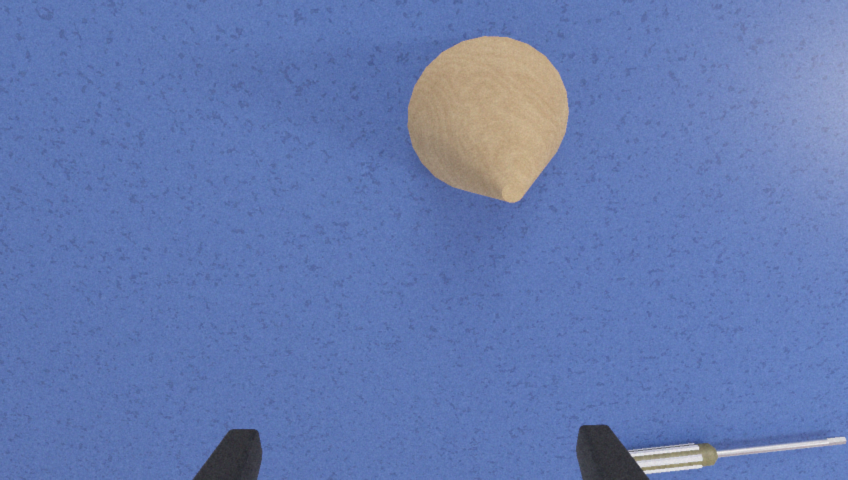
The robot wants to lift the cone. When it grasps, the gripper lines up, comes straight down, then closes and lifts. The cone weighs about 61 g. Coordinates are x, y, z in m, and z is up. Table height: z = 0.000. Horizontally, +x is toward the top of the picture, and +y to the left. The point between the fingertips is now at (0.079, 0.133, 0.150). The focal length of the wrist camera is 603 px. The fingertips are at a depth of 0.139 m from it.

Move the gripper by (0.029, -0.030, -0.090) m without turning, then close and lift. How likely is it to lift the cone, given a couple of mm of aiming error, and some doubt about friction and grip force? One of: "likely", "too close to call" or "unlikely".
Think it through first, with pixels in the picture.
Open fingertips: (398, 174) and (613, 172)
Their height above the table: 0.060 m
Way in: clear.
The fingers overlap it by 0.015 m from their tips.
Width at the pads: 0.018 m
Once gripped, the pads press on it about 20° from head-on.
Weight: about 61 g
Center of mass: (493, 135), 0.000 m horizontally from the middle of where it's gripped
The pads can hold that.
Answer: likely

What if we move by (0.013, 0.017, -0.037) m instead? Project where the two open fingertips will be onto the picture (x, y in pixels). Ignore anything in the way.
(223, 303) and (490, 301)
